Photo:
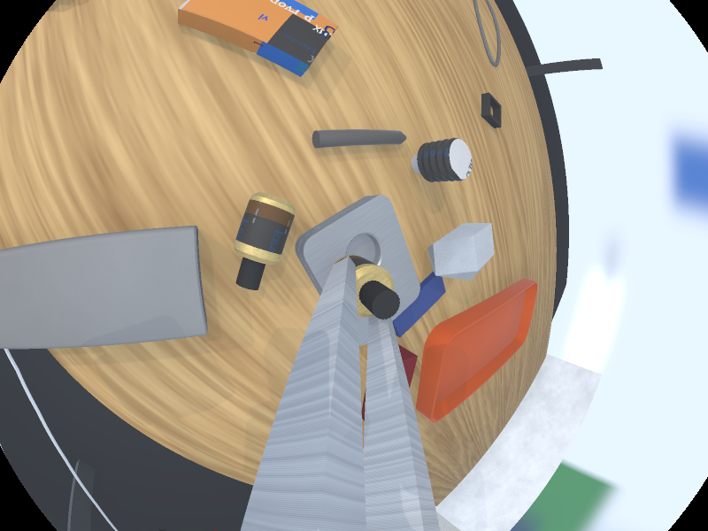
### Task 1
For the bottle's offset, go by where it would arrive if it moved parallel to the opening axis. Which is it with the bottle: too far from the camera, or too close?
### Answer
Too close to the camera, 10.2 mm.

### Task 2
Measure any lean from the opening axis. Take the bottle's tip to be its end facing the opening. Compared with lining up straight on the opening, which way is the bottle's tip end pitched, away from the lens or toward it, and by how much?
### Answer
Away from the lens, 12°

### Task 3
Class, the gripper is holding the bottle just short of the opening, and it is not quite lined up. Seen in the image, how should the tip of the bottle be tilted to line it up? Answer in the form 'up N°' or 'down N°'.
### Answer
down 5°

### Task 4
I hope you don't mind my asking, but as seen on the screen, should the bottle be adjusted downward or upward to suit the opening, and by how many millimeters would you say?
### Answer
Upward, 11.8 mm
